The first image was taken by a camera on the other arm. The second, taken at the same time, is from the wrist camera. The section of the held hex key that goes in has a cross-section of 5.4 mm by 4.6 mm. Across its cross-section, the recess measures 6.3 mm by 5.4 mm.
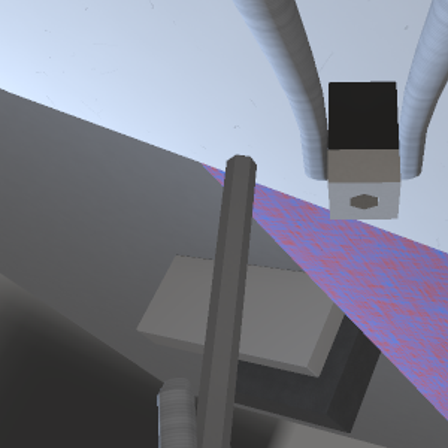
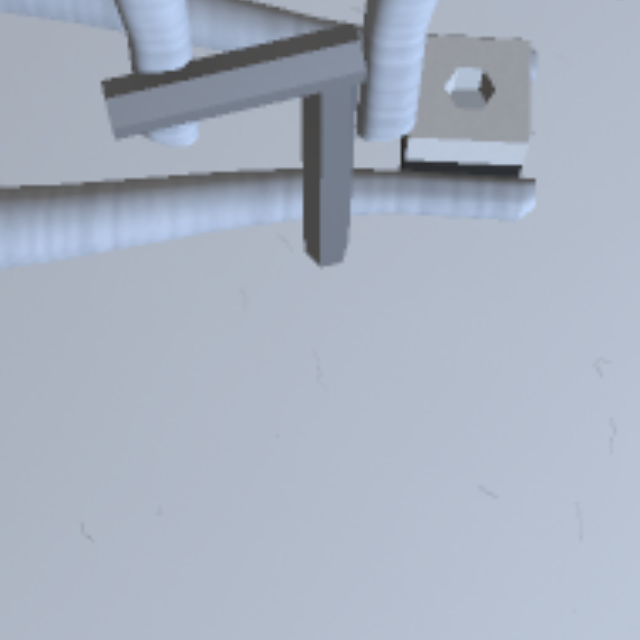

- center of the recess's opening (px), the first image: (364, 201)
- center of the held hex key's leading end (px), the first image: (242, 161)
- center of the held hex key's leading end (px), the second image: (326, 247)
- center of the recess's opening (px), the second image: (470, 88)
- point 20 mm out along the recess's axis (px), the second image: (486, 16)
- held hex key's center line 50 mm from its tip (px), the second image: (329, 88)
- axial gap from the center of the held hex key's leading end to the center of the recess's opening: 0.8 mm
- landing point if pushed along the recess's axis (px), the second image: (326, 249)
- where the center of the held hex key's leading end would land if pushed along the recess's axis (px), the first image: (242, 157)

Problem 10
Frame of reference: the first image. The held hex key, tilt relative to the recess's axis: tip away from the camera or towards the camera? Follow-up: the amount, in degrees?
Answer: 0°

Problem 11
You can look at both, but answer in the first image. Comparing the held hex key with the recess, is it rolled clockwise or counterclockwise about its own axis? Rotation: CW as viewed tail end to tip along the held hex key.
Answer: counterclockwise

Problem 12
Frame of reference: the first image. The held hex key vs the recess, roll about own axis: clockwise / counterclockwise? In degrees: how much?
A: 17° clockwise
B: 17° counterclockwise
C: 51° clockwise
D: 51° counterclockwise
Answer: B

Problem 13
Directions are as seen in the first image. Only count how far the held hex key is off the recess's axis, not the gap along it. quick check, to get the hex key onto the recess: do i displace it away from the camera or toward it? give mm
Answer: away from the camera, 14.9 mm

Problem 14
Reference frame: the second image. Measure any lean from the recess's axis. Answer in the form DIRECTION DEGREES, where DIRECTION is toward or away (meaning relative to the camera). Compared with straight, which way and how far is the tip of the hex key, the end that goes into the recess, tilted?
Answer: away 2
